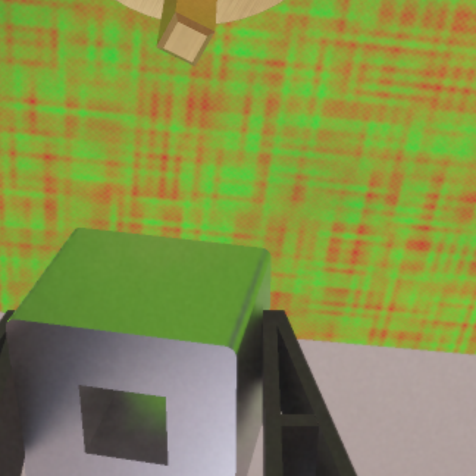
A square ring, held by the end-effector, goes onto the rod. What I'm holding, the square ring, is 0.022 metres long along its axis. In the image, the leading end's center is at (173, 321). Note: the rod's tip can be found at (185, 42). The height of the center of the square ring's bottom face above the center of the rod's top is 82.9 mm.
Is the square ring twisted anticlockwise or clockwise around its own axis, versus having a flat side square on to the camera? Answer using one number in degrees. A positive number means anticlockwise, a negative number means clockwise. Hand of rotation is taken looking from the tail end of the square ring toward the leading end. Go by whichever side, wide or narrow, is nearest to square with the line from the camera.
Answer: 22

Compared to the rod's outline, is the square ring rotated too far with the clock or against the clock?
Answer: against

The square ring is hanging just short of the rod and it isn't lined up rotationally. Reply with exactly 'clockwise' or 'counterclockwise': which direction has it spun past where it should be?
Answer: counterclockwise

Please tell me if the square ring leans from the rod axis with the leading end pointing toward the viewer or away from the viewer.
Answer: Away

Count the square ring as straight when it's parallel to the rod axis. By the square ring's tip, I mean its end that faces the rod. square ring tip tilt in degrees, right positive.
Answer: 12

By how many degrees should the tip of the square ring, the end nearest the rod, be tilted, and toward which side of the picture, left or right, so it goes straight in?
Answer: 12° to the left

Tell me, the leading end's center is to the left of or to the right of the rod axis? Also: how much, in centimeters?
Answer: Right, 0.27 cm

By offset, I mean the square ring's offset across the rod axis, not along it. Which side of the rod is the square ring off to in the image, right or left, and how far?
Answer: Right, 2.7 mm

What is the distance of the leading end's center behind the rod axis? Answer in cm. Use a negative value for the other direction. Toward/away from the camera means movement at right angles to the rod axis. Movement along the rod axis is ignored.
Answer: 0.05

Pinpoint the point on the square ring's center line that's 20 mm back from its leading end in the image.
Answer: (129, 415)

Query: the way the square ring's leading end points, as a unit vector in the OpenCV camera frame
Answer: [0.20, -0.49, 0.85]

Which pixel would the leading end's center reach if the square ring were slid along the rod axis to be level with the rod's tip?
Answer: (198, 46)
